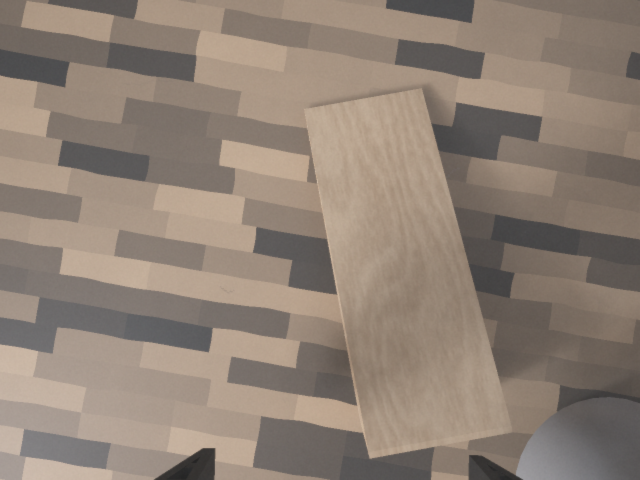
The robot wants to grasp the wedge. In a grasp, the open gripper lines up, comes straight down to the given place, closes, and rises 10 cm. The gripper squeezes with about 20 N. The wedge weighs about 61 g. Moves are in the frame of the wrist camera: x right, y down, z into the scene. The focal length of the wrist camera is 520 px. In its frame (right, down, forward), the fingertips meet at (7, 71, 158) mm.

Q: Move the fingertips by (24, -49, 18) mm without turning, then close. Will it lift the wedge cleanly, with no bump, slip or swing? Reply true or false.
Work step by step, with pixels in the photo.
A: Open fingertips: (297, 299) and (524, 306)
Their height above the table: 18 mm
Way in: clear.
The fingers overlap it by 10 mm from their tips.
Width at the pads: 47 mm
Once gripped, the pads press on it about 10° from head-on.
Weight: about 61 g
Center of mass: (403, 300), 2 mm horizontally from the middle of where it's gripped
The pads can hold that.
Answer: true

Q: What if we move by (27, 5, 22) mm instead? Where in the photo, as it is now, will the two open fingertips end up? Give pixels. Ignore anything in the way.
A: (306, 454) and (528, 460)
